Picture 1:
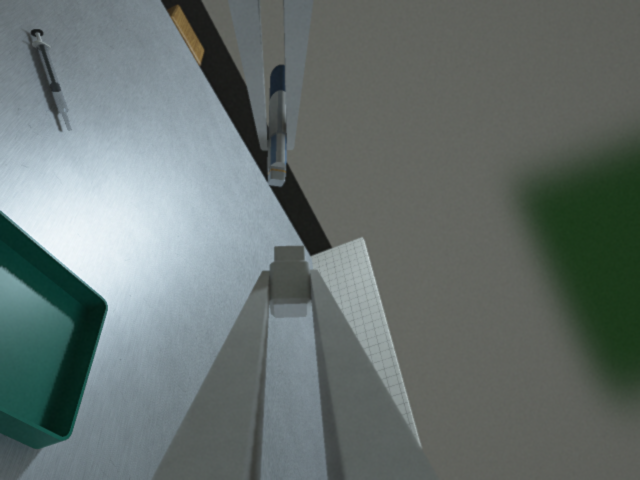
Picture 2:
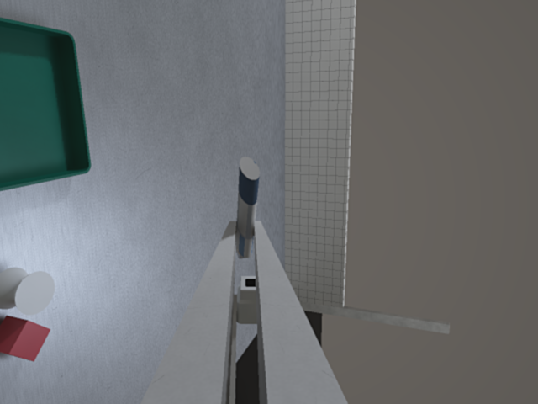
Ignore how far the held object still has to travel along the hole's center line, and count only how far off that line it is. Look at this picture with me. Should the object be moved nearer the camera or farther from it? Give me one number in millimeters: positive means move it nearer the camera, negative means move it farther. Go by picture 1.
-10 mm

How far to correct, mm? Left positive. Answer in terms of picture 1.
-5 mm

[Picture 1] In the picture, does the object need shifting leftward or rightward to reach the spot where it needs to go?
It needs shifting rightward.

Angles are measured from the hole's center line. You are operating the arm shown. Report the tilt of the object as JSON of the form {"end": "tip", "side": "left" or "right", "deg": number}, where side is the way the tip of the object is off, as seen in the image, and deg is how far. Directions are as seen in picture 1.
{"end": "tip", "side": "left", "deg": 1.5}

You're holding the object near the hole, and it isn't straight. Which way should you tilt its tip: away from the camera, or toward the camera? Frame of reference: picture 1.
toward

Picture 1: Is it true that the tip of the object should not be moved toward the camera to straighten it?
No

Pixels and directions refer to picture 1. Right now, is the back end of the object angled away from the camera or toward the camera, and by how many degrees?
Toward the camera, 14.0 degrees
